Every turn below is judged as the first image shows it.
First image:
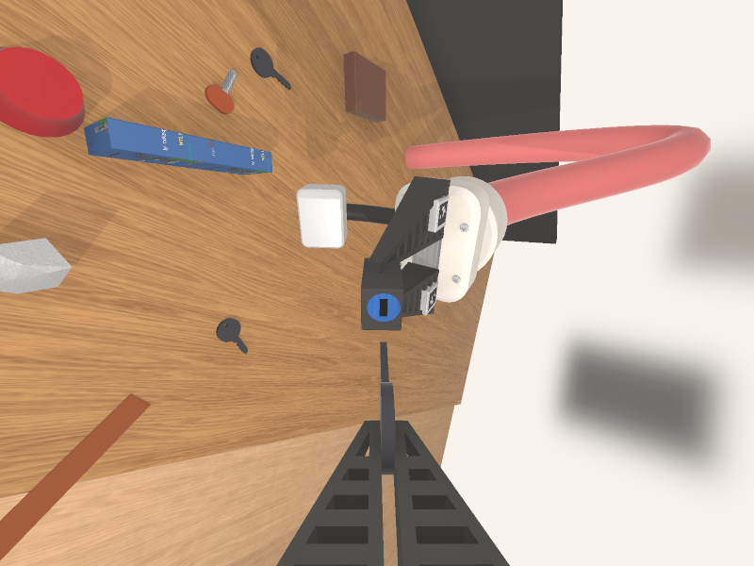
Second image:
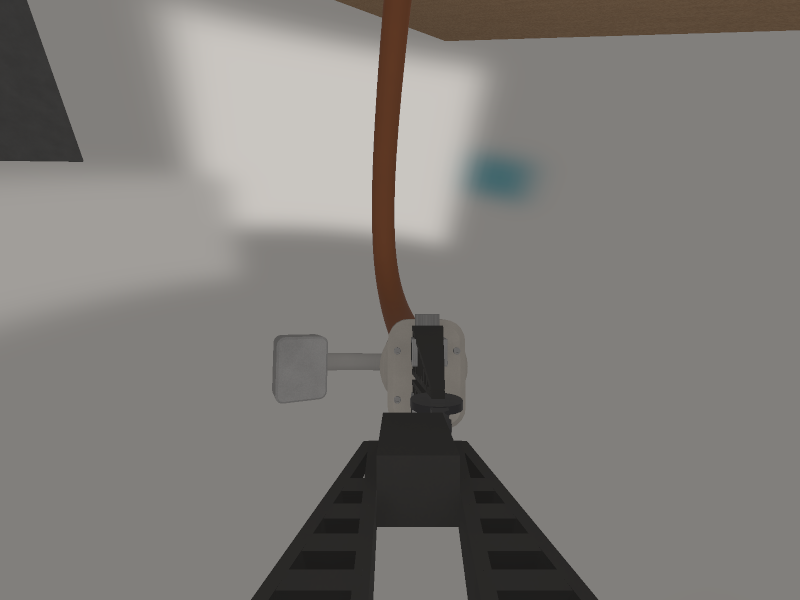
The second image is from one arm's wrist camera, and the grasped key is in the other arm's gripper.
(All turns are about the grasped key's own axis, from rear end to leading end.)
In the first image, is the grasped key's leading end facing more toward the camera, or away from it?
Away
